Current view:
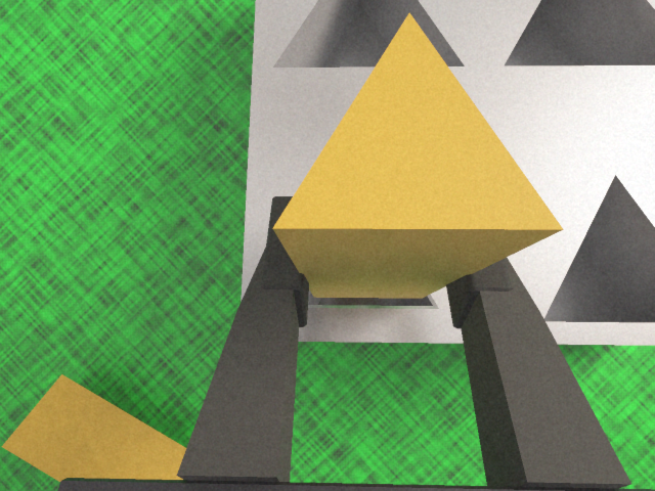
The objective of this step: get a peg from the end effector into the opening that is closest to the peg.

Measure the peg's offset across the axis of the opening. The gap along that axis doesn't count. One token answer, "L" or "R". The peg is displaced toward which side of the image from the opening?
L
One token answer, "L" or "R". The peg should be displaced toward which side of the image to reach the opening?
R
